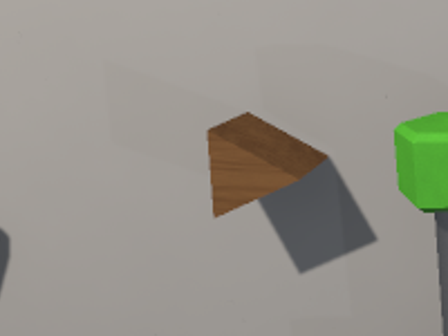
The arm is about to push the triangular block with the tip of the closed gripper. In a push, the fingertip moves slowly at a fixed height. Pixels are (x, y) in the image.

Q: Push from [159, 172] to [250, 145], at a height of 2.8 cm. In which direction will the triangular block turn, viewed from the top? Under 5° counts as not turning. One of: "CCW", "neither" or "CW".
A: CW

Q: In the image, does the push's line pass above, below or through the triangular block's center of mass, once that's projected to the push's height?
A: Above it

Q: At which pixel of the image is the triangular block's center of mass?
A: [259, 164]
